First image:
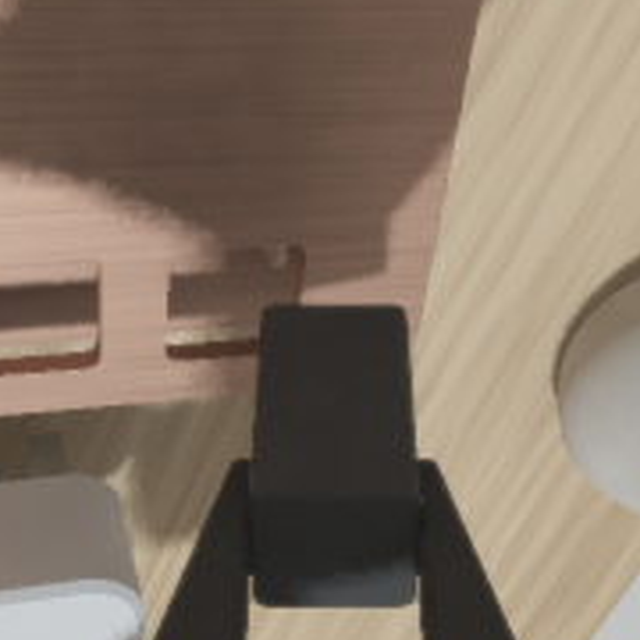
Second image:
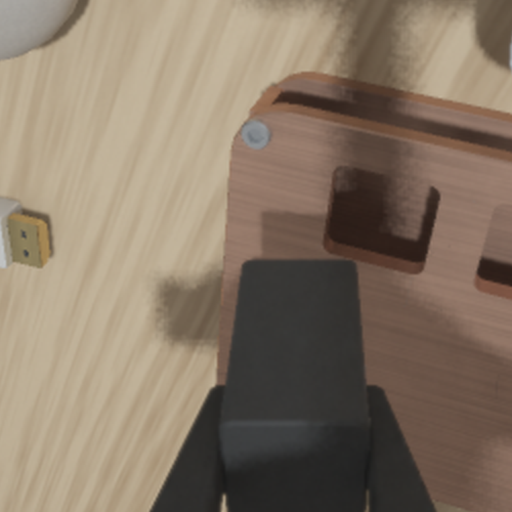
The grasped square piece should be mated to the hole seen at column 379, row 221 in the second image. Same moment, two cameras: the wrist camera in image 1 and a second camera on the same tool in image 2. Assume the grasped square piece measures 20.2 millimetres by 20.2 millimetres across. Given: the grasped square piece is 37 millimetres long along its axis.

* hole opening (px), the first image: (235, 304)
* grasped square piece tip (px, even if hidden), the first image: (334, 359)
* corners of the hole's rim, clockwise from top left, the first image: (169, 252), (307, 243), (294, 352), (164, 362)
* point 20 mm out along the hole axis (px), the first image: (263, 387)
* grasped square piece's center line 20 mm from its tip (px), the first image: (334, 457)
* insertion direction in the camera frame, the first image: [-0.26, -0.60, 0.75]
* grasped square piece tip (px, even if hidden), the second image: (299, 303)
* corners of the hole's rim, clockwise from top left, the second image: (334, 163), (442, 188), (422, 277), (321, 251)
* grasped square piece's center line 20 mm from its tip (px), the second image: (297, 385)
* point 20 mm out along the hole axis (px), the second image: (357, 280)
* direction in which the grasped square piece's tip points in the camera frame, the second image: [0.00, -0.51, 0.86]
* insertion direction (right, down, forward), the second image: [0.26, -0.47, 0.84]
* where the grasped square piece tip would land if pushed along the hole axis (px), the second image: (330, 236)
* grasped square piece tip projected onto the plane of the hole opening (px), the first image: (295, 267)
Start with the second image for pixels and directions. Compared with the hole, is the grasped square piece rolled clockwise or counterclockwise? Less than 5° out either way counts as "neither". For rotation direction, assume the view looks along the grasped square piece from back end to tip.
counterclockwise
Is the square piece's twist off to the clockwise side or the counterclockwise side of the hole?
counterclockwise
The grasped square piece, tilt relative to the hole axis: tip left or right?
left
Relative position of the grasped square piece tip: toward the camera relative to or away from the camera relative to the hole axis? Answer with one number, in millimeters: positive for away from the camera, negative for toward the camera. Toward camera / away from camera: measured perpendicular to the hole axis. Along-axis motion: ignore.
8
